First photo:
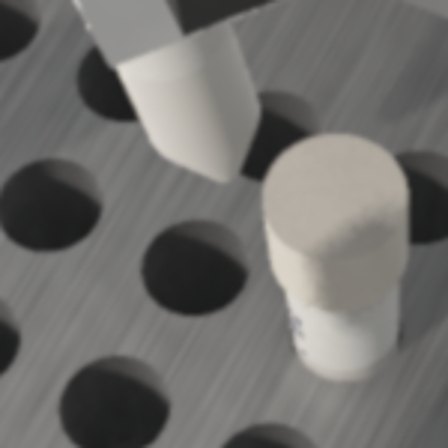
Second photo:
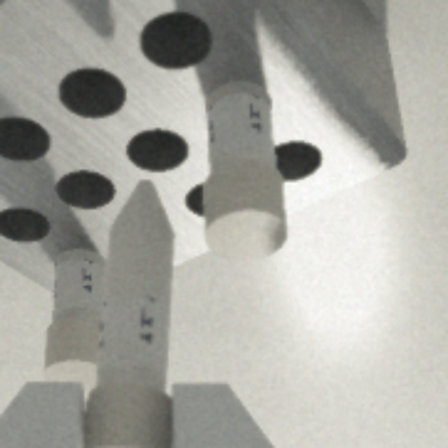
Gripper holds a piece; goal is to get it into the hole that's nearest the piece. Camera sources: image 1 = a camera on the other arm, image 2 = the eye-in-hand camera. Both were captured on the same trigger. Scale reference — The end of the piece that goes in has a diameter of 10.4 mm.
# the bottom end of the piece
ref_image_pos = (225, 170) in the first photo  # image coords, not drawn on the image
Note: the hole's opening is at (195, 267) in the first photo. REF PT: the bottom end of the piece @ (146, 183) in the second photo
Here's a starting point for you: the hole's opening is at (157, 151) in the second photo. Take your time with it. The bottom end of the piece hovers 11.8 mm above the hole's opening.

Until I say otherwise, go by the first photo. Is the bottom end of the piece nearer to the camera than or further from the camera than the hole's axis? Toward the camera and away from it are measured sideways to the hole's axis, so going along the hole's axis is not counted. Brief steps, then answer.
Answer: The first photo: tip at (225, 170), hole at (195, 267)
The second photo: tip at (146, 183), hole at (157, 151)
Let g be the gap along the axis, d the offset away from the first photo's camera, and s the offset to the right in the first photo
s ≈ 4.8 mm
In the first photo it looks 8.3 mm out along the axis: 0.48 g + 0.88 d - 0.02 s = 8.3
In the second photo it looks 5.1 mm out along the axis: 0.74 g - 0.16 d - 0.65 s = 5.1
Solving: g = 11.8 mm, d = 3.1 mm
Answer: Further
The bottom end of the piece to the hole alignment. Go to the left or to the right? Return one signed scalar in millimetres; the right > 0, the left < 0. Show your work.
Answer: Tip at (225, 170), hole at (195, 267)
Gap along the axis ≈ 11.8 mm
Pushed straight in, it lands at (236, 231)
Its miss has a component of 47.8 px to the right
Scale that way ≈ 10.0 px/mm
Offset = 47.8 / 10.0 = 4.8 mm
Answer: -4.8
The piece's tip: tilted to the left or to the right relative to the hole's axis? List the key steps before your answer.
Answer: Tip at (225, 170)
10 mm back along its center line: (201, 112)
If it were straight, that would be at (215, 112)
The difference has a component of 13.0 px to the left
At about 11.14 px/mm, that's 13.0 / 11.14 = 1.2 mm
Its tail end leans asin(1.2 / 10) = 7° that way, so its tip points to the right
Answer: Right
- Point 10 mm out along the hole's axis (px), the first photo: (183, 217)
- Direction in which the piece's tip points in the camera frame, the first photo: [0.14, 0.37, 0.92]
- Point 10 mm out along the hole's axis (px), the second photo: (157, 196)
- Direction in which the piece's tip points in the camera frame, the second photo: [0.05, -0.93, 0.36]
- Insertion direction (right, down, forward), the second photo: [-0.01, -0.89, 0.46]
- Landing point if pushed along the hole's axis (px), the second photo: (146, 128)
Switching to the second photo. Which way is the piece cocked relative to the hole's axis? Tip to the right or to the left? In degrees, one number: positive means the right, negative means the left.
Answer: +3
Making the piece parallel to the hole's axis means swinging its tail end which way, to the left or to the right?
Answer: Right
